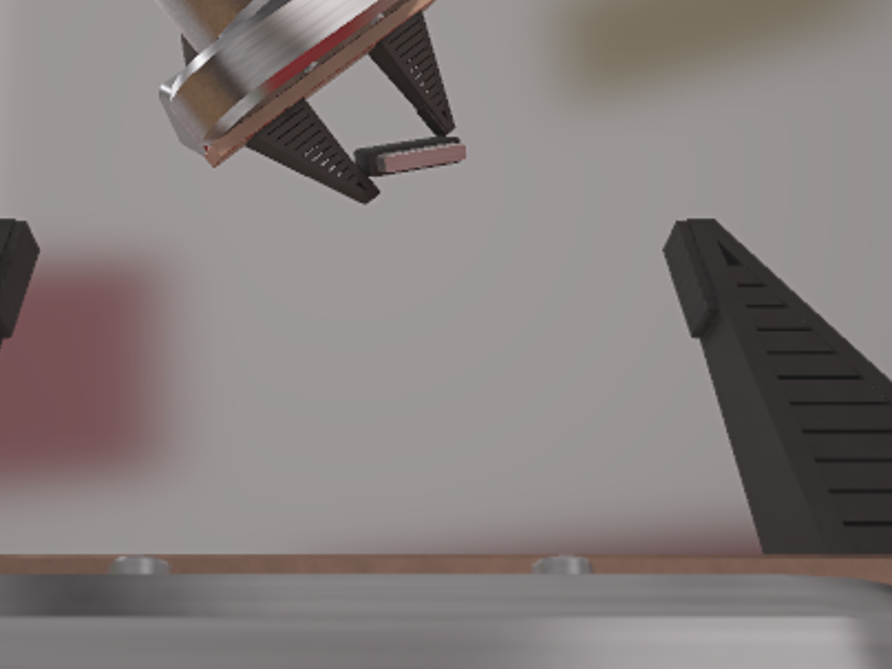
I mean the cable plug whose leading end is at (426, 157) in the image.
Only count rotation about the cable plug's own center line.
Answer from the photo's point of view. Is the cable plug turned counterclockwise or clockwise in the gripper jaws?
clockwise
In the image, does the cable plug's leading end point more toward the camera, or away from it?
toward
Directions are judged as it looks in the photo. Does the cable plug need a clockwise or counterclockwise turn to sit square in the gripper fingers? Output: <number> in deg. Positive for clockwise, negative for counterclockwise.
-26
